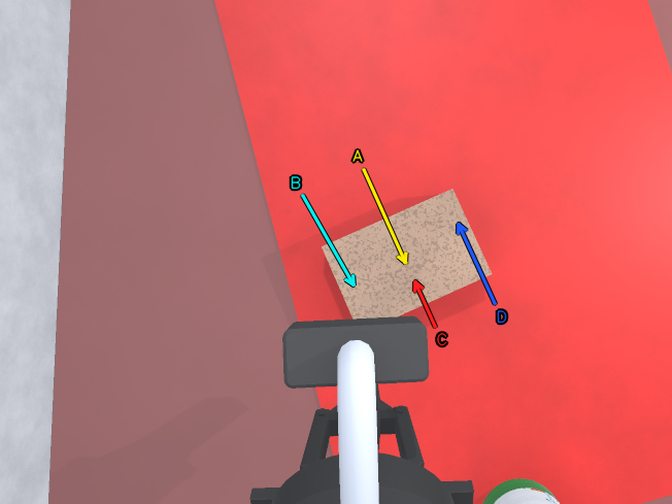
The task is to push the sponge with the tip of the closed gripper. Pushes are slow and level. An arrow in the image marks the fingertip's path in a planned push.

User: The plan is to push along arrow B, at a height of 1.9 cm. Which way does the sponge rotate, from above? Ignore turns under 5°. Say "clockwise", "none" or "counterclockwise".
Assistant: counterclockwise
